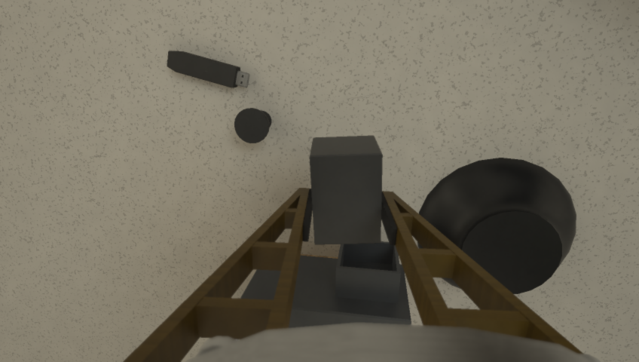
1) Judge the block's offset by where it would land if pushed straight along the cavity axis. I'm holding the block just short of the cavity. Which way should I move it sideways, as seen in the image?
Right.
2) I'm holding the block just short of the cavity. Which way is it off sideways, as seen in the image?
Left.
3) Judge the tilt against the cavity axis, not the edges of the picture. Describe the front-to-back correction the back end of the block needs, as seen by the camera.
Leaning away from the camera
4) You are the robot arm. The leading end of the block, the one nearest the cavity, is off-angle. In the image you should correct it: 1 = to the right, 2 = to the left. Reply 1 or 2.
2
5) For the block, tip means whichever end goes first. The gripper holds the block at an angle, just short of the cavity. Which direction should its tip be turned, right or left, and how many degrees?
Left, 3 degrees
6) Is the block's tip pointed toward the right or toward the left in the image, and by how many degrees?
Toward the right, 3°
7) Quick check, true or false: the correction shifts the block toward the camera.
False
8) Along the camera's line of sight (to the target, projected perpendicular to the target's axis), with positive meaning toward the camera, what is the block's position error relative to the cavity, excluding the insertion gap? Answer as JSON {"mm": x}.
{"mm": 25}
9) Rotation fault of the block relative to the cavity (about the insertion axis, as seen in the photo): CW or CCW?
CCW
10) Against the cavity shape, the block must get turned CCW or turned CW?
CW
